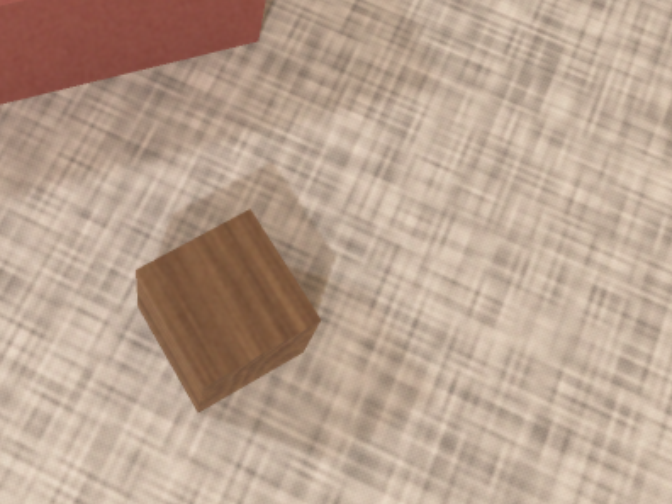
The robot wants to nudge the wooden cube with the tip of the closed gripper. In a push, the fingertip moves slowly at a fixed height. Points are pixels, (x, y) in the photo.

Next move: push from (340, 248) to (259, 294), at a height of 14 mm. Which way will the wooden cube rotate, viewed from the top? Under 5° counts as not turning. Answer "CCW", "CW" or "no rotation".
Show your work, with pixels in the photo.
In the photo, it goes mostly left.
The center of mass is at (223, 313).
The push's line passes through the center of mass.
Pushing left, through the center of mass, slides it with almost no turn.
Answer: no rotation
